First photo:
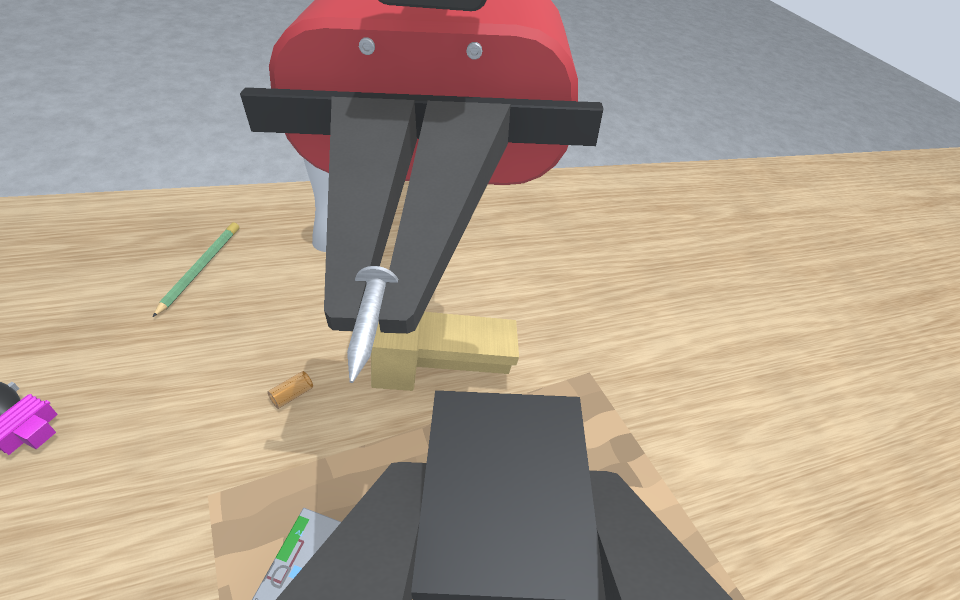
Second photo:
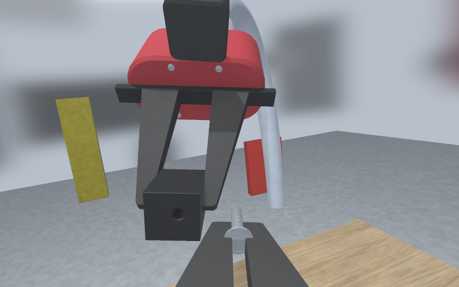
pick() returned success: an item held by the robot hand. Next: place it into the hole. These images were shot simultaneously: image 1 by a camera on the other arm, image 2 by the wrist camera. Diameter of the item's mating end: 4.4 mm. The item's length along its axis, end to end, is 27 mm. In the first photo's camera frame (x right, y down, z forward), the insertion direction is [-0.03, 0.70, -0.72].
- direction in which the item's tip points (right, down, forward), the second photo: [-0.01, -0.22, 0.98]
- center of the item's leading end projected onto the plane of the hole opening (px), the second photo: [235, 200]
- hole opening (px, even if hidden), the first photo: [488, 423]
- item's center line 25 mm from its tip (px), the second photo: [238, 238]
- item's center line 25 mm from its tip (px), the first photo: [376, 288]
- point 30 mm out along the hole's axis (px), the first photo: [491, 309]
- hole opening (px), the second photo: [178, 214]
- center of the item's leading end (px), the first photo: [351, 382]
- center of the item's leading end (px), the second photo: [235, 203]
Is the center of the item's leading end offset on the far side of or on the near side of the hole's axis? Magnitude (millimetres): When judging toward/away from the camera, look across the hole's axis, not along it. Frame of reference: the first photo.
near side, 3.9 mm
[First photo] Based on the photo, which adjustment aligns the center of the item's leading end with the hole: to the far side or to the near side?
far side
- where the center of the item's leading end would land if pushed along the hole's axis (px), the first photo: [347, 395]
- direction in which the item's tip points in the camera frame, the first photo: [-0.03, 0.70, -0.72]
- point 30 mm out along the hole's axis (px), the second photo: [160, 260]
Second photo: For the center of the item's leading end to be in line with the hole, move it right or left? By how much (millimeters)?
left, 23.9 mm
